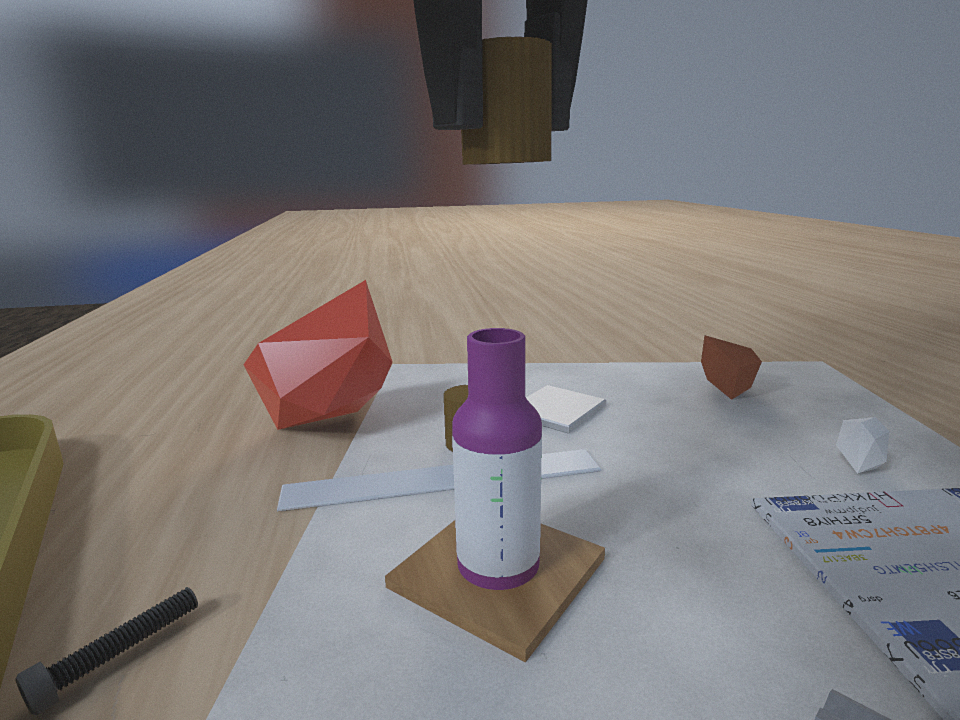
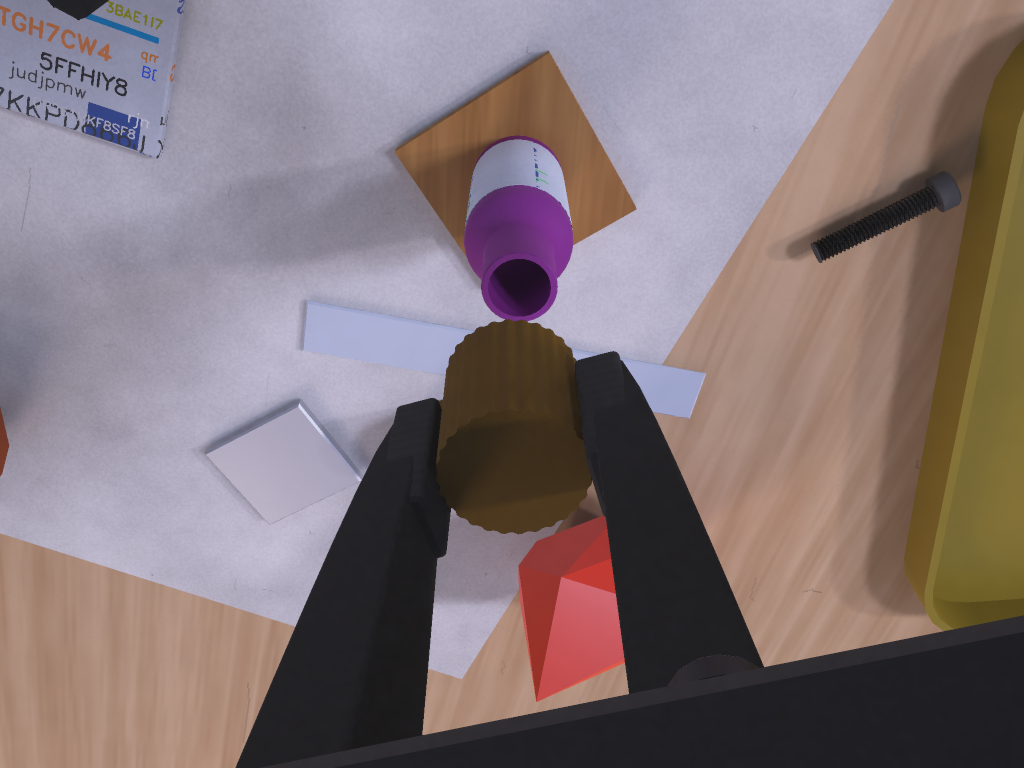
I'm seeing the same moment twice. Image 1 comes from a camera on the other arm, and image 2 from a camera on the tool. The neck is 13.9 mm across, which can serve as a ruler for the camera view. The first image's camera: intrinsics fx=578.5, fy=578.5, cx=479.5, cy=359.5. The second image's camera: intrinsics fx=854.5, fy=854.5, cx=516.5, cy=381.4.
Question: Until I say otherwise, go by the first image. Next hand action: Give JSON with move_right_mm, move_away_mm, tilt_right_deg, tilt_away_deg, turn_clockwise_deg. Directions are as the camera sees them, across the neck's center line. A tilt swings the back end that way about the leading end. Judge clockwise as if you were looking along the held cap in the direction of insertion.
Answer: {"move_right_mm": -2.6, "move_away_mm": 2.7, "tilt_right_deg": 1, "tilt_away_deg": -1, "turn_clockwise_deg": 0}
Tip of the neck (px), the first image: [496, 335]
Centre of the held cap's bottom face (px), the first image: [506, 162]
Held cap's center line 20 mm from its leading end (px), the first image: [504, 57]
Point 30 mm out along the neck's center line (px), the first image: [495, 204]
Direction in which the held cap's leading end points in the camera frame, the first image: [0.04, 0.95, 0.31]
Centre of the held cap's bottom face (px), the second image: [512, 378]
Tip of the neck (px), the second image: [519, 288]
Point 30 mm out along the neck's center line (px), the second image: [520, 370]
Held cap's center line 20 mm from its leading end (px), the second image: [514, 465]
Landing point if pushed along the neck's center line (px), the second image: [512, 270]
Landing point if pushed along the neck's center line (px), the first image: [507, 338]
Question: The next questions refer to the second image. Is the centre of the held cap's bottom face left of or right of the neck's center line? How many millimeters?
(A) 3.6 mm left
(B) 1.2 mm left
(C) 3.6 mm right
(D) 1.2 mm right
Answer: B
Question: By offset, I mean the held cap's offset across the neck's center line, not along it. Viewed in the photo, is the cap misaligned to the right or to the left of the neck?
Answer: Left
